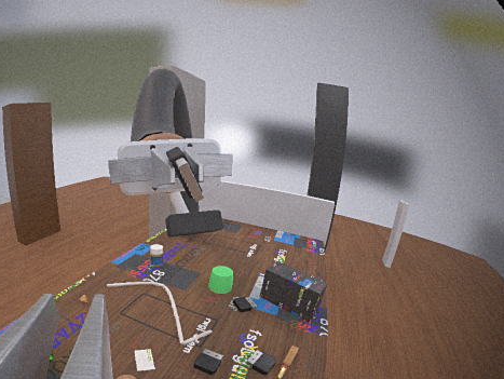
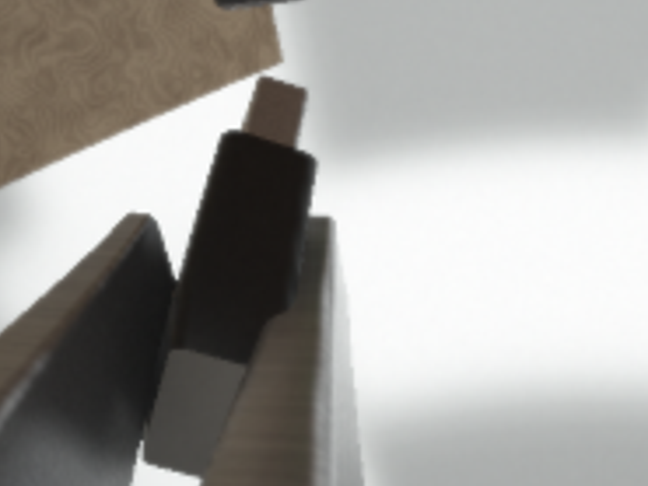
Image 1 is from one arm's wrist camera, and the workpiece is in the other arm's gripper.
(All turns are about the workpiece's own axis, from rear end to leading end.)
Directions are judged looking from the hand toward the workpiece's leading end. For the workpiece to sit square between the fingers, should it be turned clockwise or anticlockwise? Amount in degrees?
26 deg anticlockwise

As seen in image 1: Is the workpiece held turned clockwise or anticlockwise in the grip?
anticlockwise

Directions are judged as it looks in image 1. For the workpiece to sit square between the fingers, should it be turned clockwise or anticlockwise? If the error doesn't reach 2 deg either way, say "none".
clockwise
